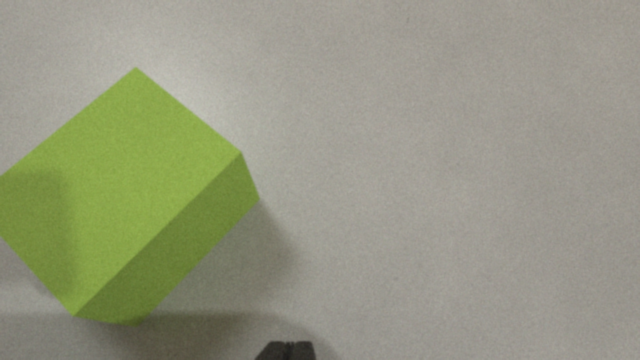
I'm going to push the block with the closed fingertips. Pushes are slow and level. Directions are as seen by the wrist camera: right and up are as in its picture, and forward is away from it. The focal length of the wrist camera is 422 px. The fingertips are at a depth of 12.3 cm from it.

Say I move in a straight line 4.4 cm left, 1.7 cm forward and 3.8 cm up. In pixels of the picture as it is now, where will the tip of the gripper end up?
[161, 221]

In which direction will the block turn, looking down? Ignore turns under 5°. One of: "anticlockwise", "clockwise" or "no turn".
no turn

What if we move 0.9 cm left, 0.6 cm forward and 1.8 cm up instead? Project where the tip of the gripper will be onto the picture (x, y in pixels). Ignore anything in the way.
[264, 288]

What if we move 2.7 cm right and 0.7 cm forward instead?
[379, 346]

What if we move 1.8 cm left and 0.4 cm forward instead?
[233, 349]
